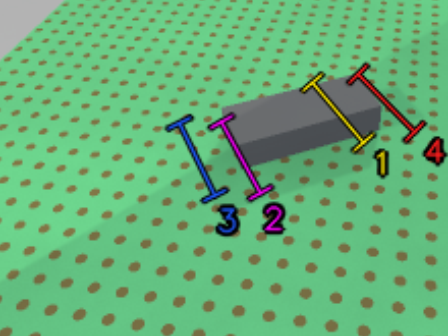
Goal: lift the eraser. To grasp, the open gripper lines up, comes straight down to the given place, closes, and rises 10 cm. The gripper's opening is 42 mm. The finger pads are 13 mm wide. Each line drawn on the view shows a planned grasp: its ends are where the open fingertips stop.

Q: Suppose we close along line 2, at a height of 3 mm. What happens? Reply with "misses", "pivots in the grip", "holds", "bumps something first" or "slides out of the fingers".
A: holds
